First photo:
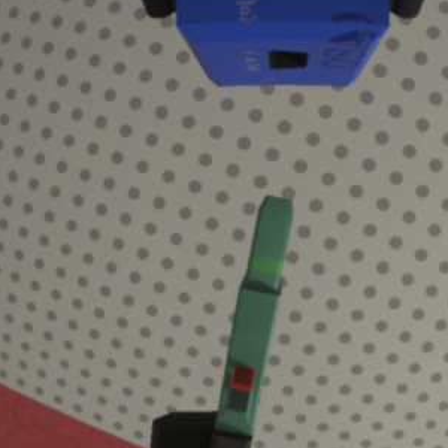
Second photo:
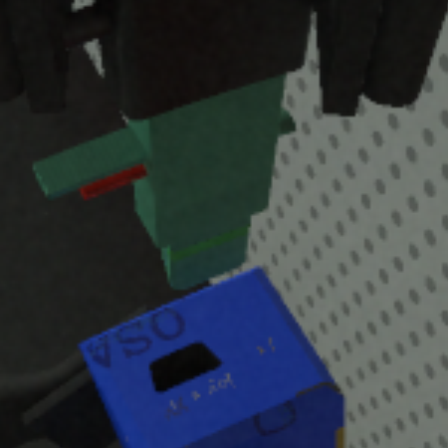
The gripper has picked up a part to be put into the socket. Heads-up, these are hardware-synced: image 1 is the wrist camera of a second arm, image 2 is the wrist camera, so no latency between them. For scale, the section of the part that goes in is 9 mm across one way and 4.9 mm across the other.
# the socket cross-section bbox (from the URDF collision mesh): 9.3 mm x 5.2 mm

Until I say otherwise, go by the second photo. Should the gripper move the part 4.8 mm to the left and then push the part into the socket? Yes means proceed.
No. Tilt the part's tail end 6 degrees to the left and 10 degrees away from the viewer, pivoting on its leading end. Then make that move, and guide it straight in.

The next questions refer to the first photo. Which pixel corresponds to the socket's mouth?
(288, 60)

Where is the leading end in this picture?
(279, 198)

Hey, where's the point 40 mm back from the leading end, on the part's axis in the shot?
(231, 442)

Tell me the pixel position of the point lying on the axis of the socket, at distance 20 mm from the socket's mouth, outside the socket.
(288, 204)

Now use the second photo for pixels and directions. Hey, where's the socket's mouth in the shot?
(182, 365)

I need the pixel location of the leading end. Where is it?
(201, 267)

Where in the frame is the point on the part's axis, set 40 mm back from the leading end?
(206, 26)

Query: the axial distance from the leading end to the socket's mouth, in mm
19.0 mm

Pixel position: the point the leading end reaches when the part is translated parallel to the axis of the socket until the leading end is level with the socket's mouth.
(219, 357)

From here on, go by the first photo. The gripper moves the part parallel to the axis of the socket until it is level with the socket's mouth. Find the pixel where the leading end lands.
(279, 69)
